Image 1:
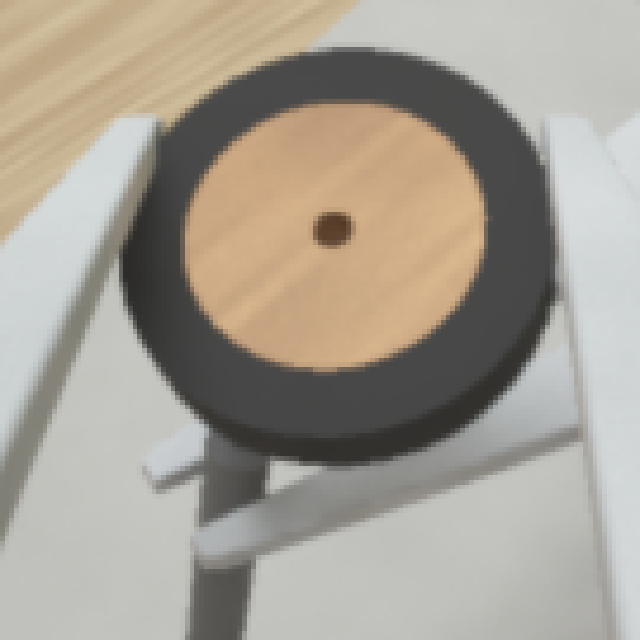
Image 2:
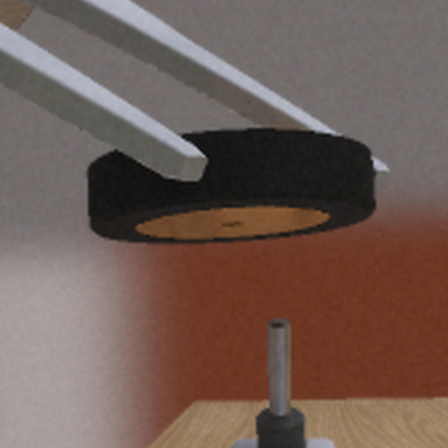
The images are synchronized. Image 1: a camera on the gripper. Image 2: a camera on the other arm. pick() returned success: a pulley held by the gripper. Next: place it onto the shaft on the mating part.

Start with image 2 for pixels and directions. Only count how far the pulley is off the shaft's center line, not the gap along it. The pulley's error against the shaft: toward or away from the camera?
Toward
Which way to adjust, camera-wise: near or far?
Far.
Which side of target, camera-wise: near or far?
Near.
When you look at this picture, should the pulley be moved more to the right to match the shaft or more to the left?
right
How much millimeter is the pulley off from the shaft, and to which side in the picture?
7 mm to the left
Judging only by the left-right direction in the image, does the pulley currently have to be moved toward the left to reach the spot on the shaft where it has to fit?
No
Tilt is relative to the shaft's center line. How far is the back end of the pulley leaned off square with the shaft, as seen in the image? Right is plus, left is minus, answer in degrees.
-2°
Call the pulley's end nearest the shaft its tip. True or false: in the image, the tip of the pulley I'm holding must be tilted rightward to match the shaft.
False
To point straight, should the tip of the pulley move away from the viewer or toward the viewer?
away
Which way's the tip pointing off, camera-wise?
Toward the camera.
